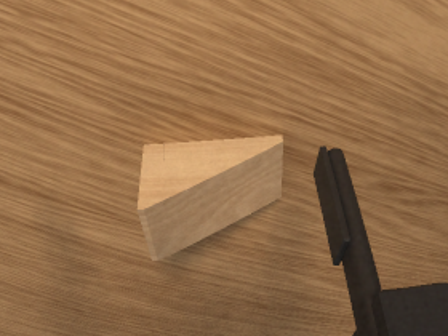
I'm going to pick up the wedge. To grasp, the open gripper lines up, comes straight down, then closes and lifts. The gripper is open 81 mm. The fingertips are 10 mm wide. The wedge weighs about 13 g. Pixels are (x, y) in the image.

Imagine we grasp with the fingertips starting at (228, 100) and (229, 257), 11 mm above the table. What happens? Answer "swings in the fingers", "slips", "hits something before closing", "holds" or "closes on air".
holds
